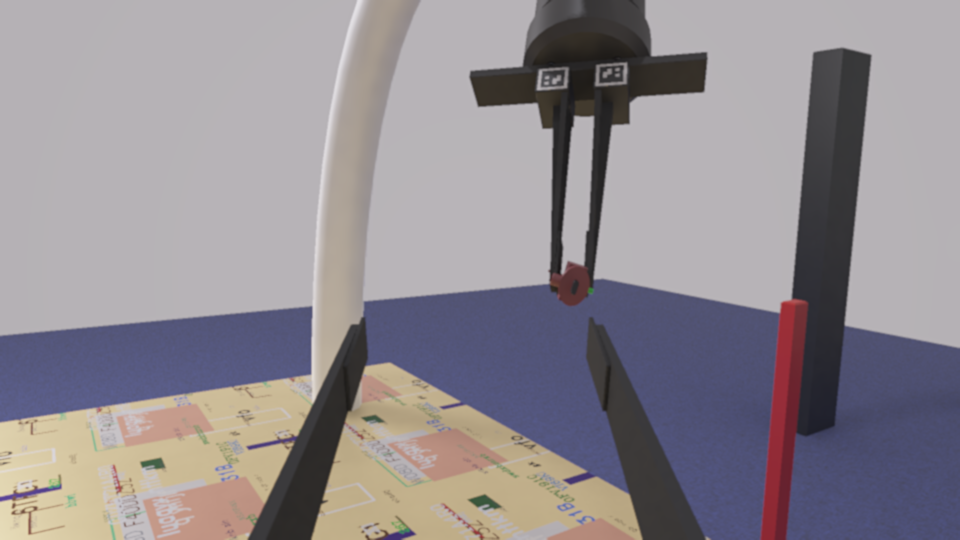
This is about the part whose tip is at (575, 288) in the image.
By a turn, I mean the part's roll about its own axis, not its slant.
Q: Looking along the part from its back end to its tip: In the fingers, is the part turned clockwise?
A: No
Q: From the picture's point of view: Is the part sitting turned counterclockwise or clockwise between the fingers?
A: Clockwise
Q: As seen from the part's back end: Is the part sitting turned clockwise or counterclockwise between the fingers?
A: Counterclockwise
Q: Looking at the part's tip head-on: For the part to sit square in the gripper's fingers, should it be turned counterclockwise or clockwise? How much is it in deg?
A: 18° counterclockwise
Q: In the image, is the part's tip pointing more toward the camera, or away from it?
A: Toward
